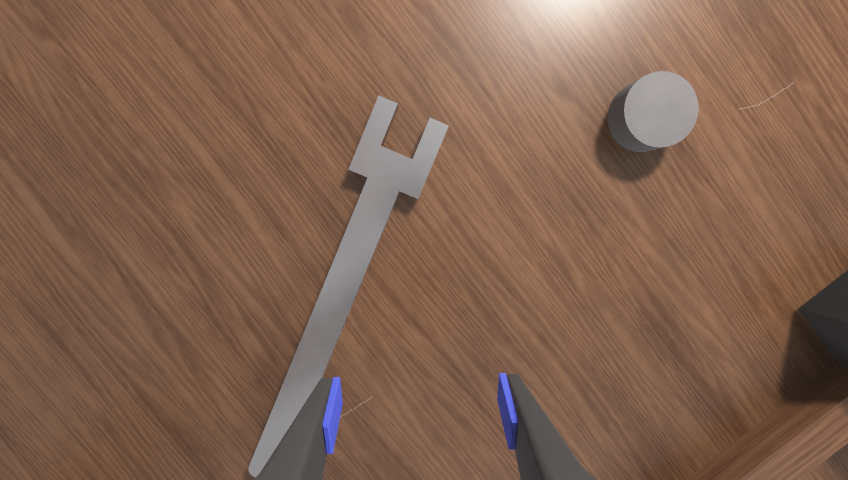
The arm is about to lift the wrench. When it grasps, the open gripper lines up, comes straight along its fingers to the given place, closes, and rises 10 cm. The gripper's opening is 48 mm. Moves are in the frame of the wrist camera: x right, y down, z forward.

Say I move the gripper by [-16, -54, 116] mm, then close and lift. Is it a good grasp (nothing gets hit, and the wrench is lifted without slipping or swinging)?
No.

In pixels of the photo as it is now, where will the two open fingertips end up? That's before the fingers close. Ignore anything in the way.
[351, 225] and [436, 224]

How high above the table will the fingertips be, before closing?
8 mm

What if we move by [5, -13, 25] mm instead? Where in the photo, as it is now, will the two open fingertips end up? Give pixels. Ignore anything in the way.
[366, 330] and [499, 328]

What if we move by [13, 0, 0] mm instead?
[383, 389] and [539, 385]

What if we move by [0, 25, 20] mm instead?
[352, 442] and [488, 439]
